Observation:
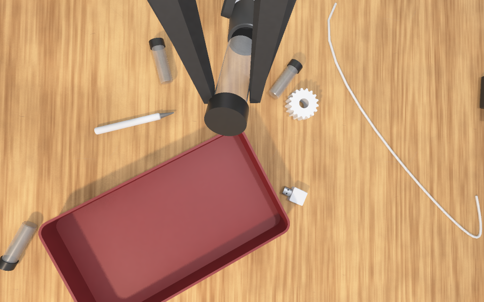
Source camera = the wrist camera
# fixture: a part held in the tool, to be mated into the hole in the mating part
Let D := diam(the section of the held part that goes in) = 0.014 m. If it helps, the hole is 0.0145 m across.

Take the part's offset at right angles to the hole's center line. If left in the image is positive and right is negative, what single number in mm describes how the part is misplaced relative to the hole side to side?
+1.7 mm
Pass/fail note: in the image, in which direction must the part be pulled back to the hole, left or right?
Right
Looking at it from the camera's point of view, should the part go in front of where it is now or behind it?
front
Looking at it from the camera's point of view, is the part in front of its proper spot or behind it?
behind
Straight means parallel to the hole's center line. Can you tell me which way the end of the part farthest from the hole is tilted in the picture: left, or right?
Left
